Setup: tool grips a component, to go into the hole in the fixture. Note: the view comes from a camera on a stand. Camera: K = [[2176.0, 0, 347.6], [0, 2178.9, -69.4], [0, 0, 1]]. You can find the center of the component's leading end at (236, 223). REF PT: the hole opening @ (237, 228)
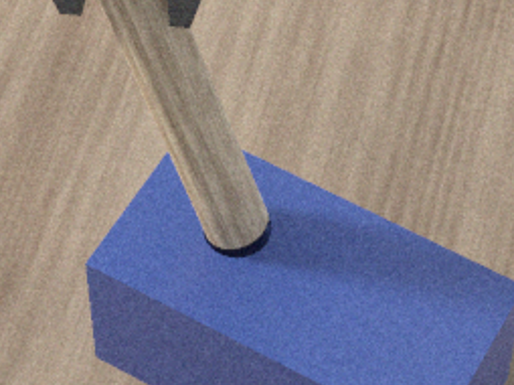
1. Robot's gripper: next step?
Swing the component's back end 16 degrees right and 8 degrees to the near side, pivoting on its bottom. Then slide it straight in.
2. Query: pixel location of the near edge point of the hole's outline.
(237, 257)
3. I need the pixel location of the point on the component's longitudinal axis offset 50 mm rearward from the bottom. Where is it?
(145, 13)
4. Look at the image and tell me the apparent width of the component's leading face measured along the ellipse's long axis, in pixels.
65 px
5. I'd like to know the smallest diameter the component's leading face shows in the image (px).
48 px
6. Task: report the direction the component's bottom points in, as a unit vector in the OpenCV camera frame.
[0.24, 0.72, 0.65]
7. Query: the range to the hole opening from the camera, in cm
36.5 cm
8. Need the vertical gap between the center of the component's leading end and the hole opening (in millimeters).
2 mm
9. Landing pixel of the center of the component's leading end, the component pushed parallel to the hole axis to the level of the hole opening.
(236, 228)
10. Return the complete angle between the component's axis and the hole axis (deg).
18 degrees
